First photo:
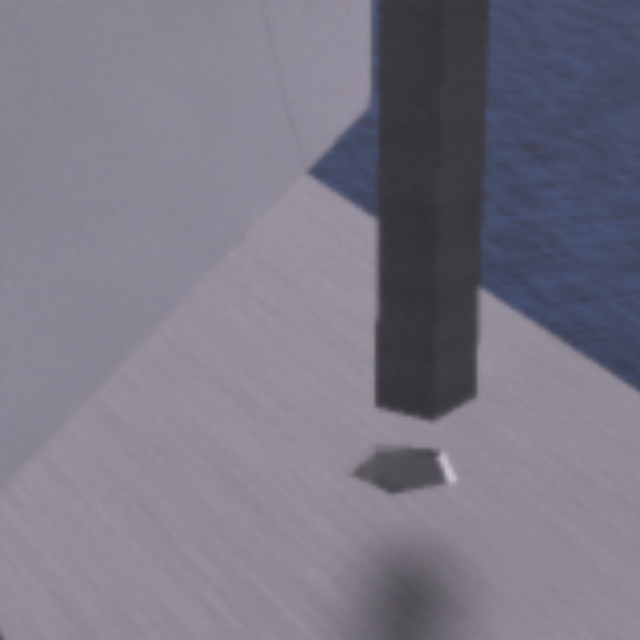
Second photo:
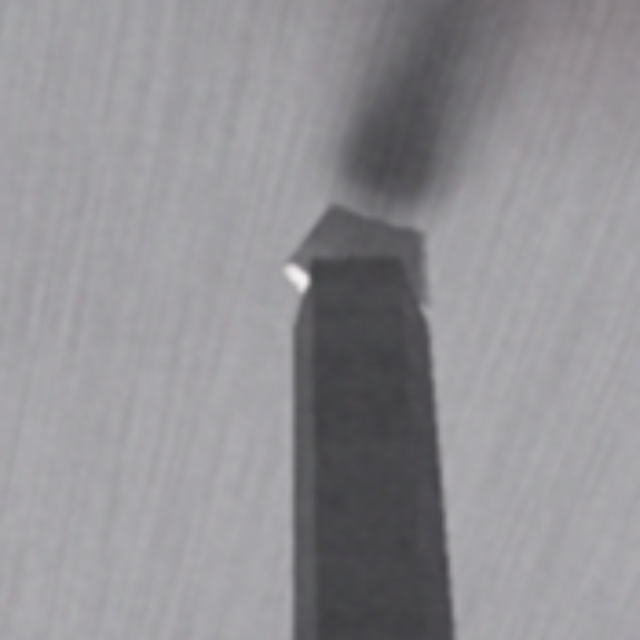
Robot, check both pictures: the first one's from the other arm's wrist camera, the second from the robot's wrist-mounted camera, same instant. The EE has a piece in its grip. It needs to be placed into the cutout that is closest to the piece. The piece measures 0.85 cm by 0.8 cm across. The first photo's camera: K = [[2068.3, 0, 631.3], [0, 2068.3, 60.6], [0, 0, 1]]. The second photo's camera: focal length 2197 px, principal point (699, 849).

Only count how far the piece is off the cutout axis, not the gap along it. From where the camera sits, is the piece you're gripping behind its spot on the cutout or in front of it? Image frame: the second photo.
In front
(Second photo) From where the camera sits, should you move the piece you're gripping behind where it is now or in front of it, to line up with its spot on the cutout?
Behind
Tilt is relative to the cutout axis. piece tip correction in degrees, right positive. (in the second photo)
7
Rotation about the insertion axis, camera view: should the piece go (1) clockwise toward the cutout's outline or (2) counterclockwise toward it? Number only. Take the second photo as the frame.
1
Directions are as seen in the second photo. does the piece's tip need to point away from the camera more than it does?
no
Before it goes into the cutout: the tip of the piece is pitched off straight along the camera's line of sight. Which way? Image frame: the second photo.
Away from the lens
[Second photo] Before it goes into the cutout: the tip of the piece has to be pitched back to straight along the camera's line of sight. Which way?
Toward the lens
